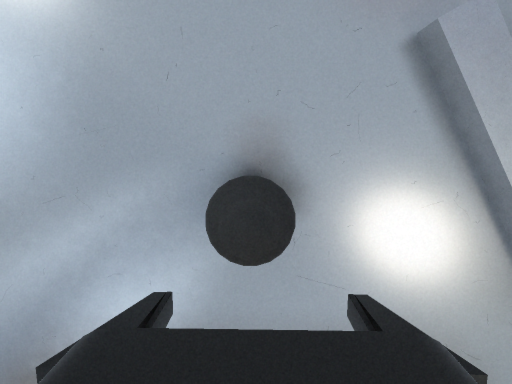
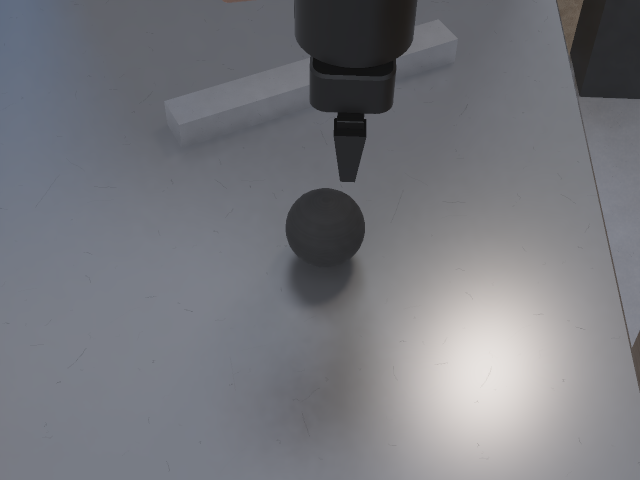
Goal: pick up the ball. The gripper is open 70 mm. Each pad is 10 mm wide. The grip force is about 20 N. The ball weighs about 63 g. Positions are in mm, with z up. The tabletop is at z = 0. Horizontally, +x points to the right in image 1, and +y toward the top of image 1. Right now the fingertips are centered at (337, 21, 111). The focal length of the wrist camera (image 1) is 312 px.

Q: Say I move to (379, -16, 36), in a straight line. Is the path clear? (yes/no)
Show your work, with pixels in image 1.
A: Path of the gripper's tip: (259, 303) to (324, 298)
Height above the table: 111 mm to 36 mm
Nothing is in the way.
Answer: yes
